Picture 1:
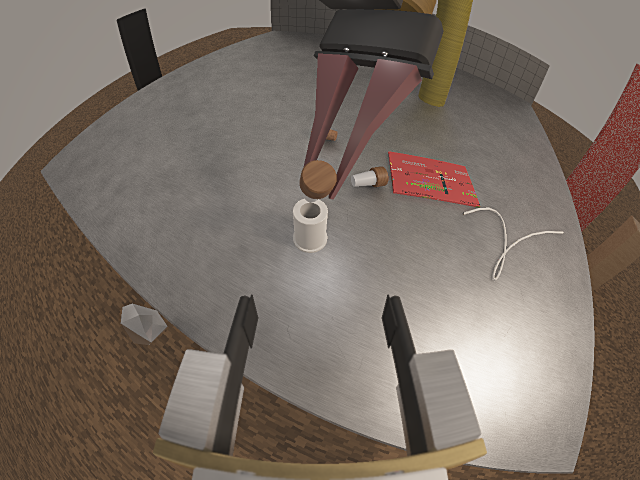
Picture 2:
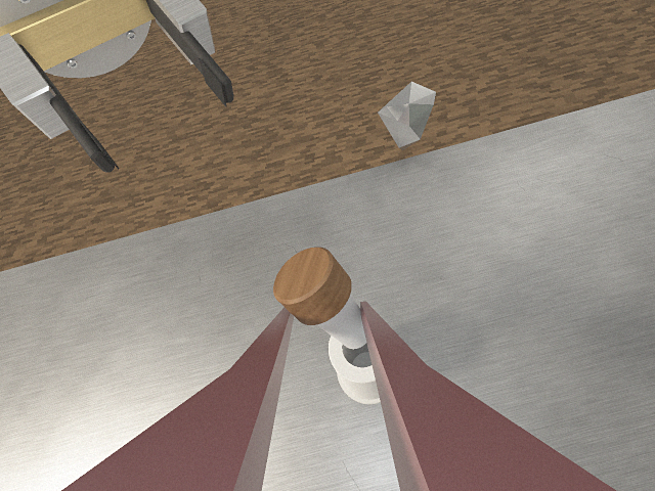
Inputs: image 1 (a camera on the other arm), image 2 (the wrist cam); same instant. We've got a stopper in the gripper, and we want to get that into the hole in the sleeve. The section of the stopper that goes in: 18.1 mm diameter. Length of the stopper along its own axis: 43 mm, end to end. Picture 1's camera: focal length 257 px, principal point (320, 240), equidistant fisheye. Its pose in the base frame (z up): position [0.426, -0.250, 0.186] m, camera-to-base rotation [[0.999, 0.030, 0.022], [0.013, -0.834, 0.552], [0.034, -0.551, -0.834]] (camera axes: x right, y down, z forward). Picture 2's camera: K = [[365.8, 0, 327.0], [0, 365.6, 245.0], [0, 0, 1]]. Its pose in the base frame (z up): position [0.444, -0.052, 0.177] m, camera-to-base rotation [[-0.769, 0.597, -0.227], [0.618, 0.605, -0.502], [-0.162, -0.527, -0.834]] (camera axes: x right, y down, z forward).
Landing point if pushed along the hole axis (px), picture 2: (361, 348)
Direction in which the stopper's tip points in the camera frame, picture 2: [0.51, 0.65, 0.57]
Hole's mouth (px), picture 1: (310, 210)
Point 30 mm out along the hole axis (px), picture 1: (310, 187)
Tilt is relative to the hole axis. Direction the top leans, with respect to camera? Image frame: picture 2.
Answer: Away from the camera.
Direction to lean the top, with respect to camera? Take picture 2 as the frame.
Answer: Toward the camera.
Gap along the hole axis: 20.5 mm
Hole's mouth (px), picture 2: (362, 346)
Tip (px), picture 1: (311, 194)
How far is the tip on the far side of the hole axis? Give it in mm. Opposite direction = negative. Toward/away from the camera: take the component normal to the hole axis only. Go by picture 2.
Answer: -0.5
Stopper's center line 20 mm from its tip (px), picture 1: (314, 186)
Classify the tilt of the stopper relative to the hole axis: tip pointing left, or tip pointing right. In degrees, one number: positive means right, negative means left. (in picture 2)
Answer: 18
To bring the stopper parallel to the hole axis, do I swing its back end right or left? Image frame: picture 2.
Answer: Right
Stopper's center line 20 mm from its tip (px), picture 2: (333, 307)
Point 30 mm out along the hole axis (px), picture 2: (355, 324)
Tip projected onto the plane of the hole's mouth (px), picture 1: (311, 210)
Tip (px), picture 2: (356, 334)
